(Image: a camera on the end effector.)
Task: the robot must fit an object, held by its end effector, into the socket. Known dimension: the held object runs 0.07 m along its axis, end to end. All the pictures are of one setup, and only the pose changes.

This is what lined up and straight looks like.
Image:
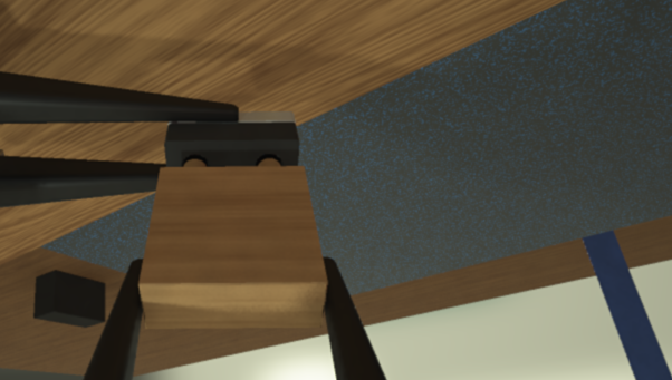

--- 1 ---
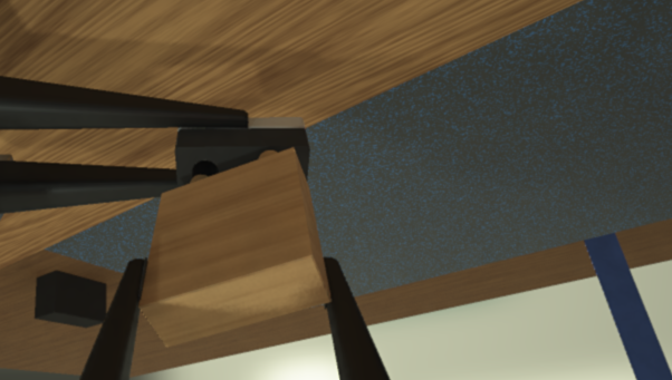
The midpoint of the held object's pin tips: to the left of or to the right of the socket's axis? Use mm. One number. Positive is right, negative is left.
-3

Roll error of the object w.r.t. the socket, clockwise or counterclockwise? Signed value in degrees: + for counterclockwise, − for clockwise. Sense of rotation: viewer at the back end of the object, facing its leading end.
21.8

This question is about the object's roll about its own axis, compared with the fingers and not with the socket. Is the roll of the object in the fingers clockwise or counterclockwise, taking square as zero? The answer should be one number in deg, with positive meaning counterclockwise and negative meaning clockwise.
21.8

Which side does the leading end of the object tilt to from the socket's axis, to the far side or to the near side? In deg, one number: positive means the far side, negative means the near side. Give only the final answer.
1.9

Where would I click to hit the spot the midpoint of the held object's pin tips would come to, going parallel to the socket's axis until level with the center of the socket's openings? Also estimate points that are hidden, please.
[235, 171]

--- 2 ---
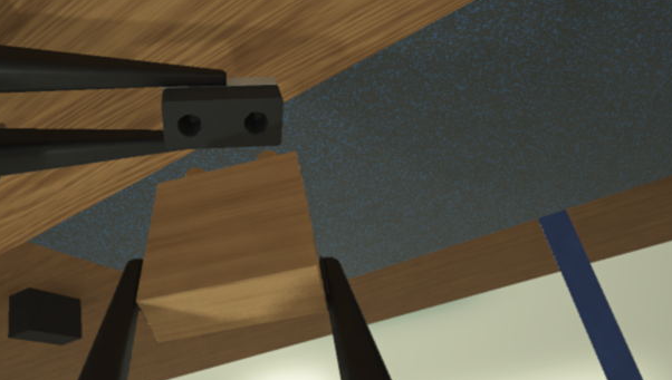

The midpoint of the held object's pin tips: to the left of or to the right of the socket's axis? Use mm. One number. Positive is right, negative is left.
1

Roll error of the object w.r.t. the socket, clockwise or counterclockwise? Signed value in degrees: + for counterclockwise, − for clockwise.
14.9

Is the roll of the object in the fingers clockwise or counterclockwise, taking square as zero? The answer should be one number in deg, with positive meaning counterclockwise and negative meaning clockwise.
14.9

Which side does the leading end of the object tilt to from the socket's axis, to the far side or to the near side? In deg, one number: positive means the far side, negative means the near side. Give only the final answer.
-1.1

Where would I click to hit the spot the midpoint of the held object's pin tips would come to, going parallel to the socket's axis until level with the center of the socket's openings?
[226, 131]
